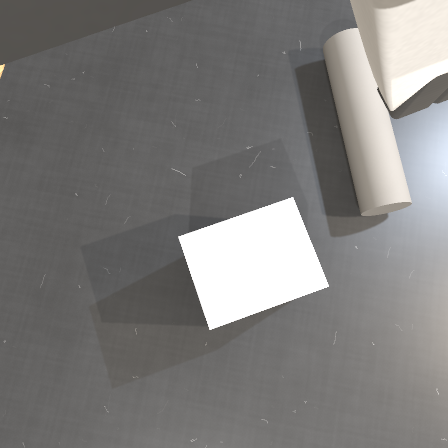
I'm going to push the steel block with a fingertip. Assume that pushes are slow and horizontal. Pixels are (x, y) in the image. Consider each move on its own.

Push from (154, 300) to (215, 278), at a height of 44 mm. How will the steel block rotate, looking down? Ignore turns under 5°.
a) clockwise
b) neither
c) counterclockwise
b

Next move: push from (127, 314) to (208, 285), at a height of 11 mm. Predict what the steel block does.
It slides along with almost no turn.

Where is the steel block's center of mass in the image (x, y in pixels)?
(248, 268)

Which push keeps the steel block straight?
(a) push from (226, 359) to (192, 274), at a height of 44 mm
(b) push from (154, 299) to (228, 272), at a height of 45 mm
(b)
